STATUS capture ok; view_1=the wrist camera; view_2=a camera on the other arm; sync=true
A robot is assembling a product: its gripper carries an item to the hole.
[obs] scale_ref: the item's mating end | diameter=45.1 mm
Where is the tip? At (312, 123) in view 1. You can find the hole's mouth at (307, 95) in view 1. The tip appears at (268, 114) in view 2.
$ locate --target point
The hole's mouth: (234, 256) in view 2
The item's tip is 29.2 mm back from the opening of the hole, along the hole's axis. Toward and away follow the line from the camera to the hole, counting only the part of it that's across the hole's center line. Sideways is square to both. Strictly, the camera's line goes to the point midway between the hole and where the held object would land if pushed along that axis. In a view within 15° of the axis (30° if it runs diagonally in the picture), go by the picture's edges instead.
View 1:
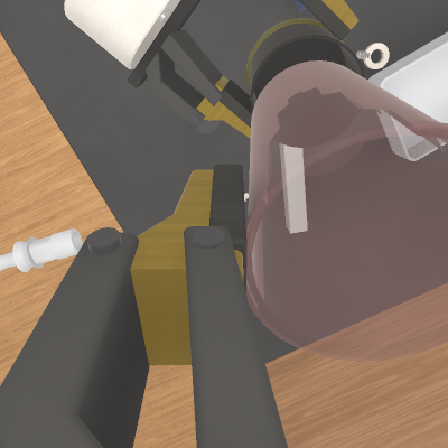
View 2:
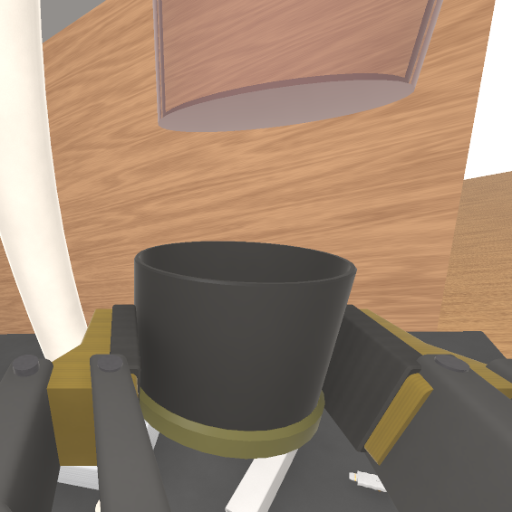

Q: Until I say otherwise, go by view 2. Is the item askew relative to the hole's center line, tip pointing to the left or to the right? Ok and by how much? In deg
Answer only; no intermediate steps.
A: 2 degrees right
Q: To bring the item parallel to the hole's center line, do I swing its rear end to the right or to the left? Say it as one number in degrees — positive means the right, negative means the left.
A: 2
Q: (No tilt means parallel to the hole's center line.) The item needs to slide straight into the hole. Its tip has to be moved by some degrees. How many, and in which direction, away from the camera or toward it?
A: 2 degrees, toward the camera.
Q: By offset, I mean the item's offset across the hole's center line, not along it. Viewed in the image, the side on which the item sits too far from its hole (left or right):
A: Right
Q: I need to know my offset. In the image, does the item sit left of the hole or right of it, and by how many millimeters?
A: Right of it, 2.9 mm
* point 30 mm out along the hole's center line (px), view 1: (319, 121)
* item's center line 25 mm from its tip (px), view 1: (325, 150)
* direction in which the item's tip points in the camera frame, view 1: [0.00, -0.48, 0.88]
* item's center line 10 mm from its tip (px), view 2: (275, 51)
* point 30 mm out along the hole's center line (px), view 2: (253, 110)
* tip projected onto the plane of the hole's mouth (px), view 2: (247, 256)
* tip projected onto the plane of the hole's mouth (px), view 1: (301, 99)
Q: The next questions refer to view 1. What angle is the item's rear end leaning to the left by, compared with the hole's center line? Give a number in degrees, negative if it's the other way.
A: -2
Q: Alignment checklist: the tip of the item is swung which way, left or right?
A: left
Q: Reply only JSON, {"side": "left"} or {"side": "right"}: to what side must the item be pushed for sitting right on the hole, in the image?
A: {"side": "right"}
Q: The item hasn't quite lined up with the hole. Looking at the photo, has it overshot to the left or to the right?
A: It has overshot to the left.
